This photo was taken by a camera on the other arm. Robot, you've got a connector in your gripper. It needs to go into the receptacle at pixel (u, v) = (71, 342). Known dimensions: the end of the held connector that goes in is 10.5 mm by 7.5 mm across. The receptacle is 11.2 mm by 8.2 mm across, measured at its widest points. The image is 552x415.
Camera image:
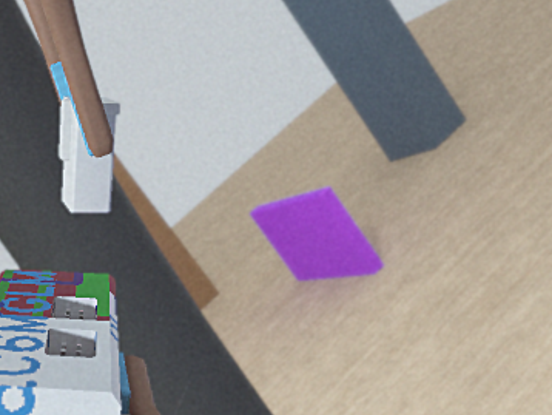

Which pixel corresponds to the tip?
[85, 206]
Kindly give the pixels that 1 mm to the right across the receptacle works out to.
6.1
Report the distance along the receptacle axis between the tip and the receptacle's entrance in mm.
15.7 mm
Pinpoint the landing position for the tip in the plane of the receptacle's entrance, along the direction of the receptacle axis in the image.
[81, 284]
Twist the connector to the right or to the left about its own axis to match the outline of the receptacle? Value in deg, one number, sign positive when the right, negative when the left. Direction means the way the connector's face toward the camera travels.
-12
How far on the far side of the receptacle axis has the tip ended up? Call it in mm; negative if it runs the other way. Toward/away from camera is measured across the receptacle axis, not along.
28.8
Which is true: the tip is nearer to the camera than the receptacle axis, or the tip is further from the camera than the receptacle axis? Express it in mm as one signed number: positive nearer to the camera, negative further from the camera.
-28.8
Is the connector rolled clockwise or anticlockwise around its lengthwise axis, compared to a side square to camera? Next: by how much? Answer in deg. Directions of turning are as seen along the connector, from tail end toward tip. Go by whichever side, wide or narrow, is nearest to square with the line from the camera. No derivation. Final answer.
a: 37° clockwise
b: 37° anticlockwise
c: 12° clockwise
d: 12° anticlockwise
d
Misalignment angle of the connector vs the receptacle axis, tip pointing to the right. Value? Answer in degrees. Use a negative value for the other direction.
0
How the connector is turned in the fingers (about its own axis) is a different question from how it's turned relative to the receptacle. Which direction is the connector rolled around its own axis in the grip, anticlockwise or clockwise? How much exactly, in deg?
0°
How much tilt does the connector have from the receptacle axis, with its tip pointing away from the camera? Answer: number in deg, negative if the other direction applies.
-1
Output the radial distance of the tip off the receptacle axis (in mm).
28.9 mm
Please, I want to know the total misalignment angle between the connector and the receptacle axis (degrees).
1°
